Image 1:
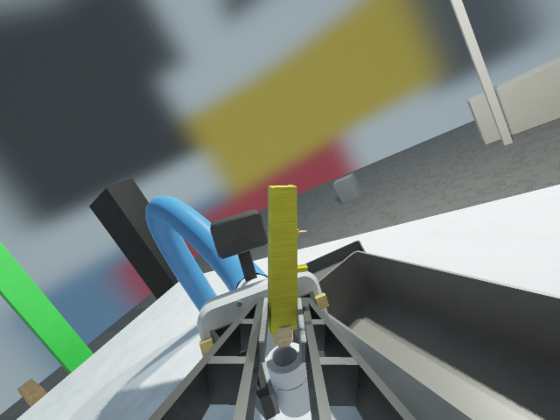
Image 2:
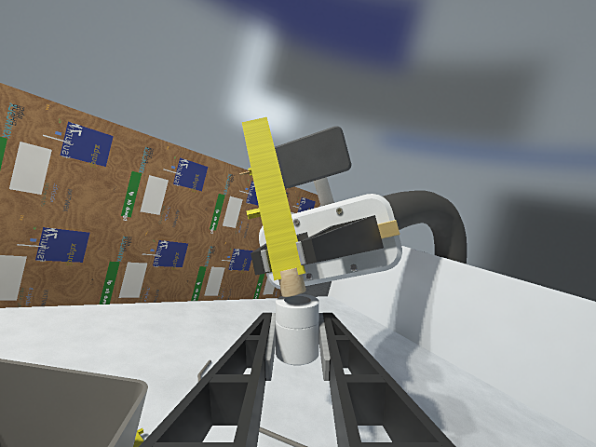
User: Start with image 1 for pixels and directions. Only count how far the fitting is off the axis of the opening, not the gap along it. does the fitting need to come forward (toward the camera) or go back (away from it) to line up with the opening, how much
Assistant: forward, 5.9 mm
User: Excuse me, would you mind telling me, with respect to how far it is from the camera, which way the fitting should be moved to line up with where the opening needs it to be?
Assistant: Nearer the camera
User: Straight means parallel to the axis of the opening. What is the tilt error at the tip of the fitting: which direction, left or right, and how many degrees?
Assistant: Left, 14°
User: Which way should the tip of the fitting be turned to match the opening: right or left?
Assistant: Right
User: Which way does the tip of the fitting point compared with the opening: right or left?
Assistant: Left
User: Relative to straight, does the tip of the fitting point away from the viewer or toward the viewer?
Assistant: away
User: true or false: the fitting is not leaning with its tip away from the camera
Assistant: false
